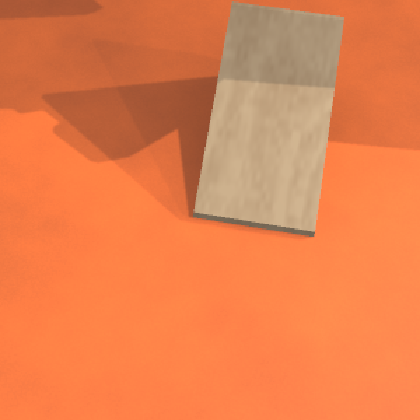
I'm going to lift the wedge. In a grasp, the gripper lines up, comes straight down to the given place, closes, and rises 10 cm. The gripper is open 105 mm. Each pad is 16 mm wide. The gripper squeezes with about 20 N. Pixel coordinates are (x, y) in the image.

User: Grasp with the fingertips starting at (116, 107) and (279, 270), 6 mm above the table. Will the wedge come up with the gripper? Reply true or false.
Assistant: false
